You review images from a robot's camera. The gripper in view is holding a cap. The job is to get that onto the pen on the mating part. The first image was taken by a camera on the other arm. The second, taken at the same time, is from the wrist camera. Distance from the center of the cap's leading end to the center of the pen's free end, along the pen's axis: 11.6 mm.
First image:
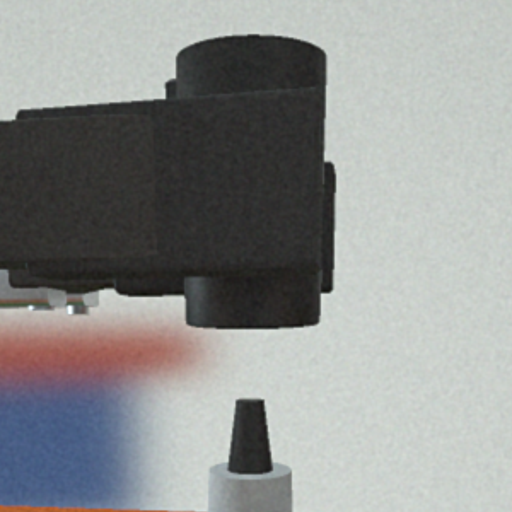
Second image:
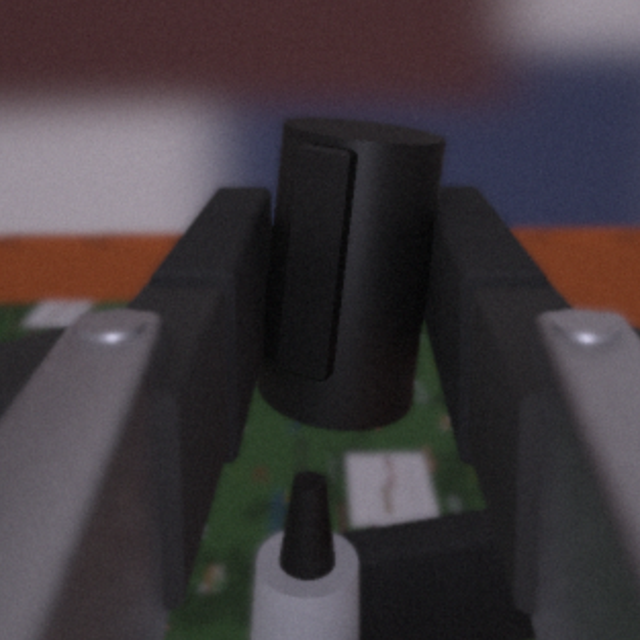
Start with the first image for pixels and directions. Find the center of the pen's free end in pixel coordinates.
(250, 399)
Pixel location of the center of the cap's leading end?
(252, 323)
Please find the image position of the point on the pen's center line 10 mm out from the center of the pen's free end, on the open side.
(250, 334)
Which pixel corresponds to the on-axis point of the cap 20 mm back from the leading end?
(252, 174)
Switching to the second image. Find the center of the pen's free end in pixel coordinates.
(310, 480)
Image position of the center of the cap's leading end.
(334, 391)
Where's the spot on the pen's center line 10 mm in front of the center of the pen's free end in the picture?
(312, 406)
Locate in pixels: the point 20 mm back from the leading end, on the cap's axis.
(352, 238)
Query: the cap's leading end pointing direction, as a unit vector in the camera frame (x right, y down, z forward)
[-0.11, 0.99, 0.13]
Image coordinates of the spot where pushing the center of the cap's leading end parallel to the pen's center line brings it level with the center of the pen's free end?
(331, 476)
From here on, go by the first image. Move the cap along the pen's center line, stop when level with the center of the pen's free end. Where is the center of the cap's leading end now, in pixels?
(252, 402)
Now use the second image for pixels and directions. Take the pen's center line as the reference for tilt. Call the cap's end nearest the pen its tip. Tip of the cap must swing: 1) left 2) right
2
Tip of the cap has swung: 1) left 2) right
1
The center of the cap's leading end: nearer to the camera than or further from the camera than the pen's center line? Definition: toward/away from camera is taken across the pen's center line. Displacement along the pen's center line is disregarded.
Further
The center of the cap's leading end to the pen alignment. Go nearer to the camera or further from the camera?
Nearer
